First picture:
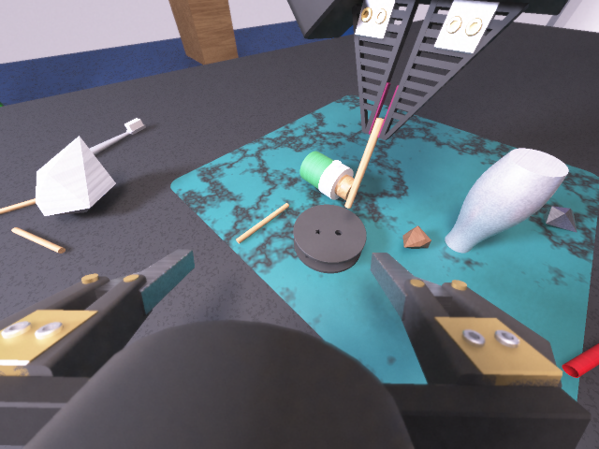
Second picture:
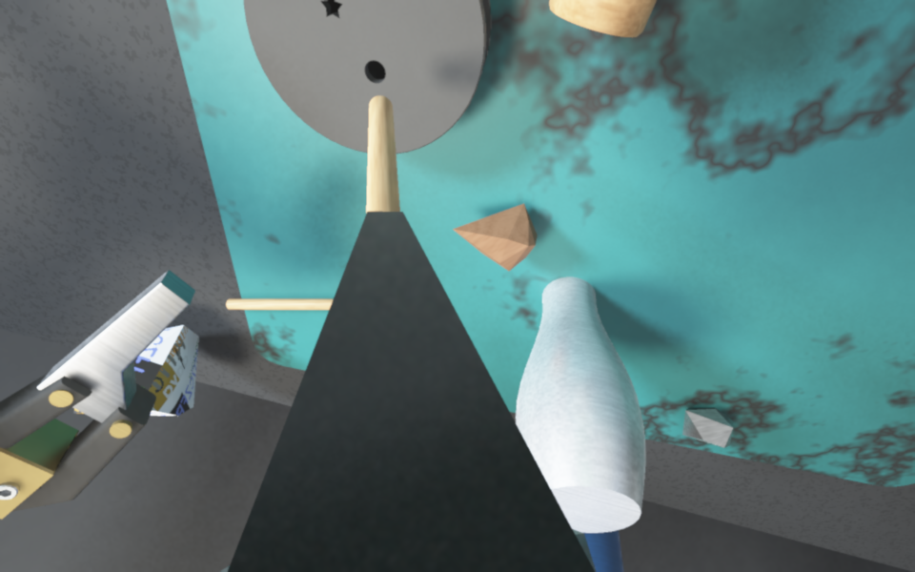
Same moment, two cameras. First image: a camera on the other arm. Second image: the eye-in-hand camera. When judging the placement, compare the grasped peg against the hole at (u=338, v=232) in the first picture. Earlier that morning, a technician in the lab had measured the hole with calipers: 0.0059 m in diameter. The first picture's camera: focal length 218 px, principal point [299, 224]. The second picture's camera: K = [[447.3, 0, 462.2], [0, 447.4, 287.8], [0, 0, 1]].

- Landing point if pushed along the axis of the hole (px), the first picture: [343, 226]
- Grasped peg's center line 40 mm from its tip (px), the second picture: [383, 201]

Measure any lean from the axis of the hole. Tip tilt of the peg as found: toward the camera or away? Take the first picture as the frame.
As found, the tip is tilted 14.3° toward the camera.

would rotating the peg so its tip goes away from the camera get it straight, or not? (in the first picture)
yes
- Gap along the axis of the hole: 25.5 mm
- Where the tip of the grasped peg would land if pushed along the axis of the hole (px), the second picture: [405, 73]
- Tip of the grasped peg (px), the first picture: [348, 206]

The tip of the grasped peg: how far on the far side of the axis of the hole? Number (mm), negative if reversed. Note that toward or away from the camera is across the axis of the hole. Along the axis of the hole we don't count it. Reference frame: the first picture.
8.1
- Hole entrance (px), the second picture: [375, 72]
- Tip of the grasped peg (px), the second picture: [381, 107]
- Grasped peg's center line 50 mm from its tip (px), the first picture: [371, 143]
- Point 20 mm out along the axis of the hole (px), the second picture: [352, 97]
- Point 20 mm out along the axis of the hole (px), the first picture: [342, 217]

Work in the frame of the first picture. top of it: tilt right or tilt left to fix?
left

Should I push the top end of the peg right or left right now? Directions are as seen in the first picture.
Left
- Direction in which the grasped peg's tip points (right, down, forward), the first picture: [-0.17, 0.77, 0.62]

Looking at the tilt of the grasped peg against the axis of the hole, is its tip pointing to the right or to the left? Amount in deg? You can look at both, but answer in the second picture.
Left, 15.4 deg
